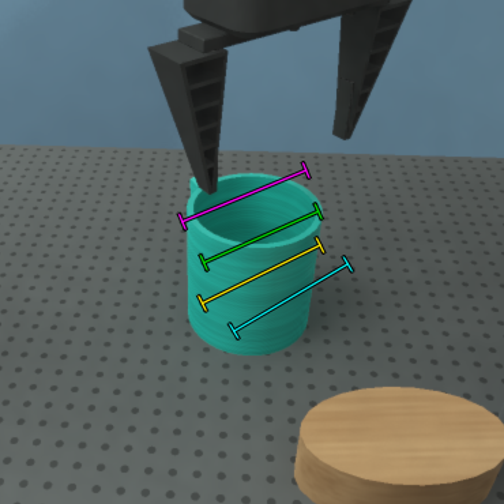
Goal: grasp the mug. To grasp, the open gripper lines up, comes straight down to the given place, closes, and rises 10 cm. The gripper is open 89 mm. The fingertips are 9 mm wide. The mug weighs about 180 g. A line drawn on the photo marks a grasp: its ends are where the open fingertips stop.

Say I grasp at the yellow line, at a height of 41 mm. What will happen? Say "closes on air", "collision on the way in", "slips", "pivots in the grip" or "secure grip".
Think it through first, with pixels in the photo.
Open fingertips: [202, 303] and [320, 245]
Way in: clear.
The fingers overlap it by 38 mm from their tips.
Width at the pads: 71 mm
Once gripped, the pads press on it about 10° from head-on.
Weight: about 180 g
Center of mass: [244, 265], 19 mm horizontally from the middle of where it's gripped
The pads can hold that.
Answer: secure grip
